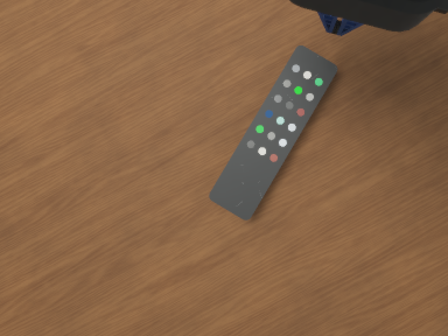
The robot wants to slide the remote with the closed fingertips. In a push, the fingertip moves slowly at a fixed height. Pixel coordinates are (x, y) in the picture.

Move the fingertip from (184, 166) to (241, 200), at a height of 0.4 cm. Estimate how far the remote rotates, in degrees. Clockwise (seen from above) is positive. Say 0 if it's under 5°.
-19
